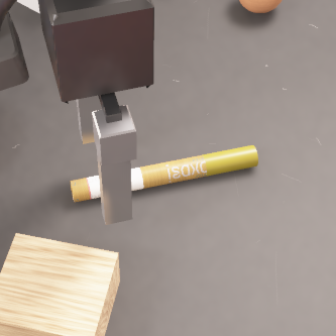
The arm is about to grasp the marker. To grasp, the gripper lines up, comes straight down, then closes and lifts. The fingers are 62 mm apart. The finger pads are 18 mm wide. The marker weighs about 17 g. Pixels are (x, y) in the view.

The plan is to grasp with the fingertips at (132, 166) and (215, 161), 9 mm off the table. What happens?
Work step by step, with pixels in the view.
Way in: a finger hits the marker at (227, 154).
Answer: A finger hits the marker on the way in.
